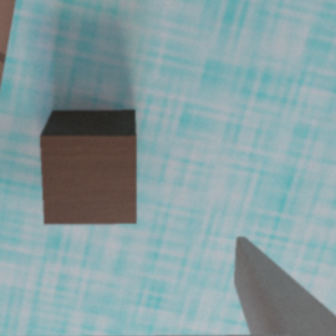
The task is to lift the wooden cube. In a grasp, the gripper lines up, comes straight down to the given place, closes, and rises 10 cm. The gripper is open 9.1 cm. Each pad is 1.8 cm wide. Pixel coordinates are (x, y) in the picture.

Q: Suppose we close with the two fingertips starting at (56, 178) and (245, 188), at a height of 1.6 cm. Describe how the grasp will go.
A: A finger hits the wooden cube on the way in.
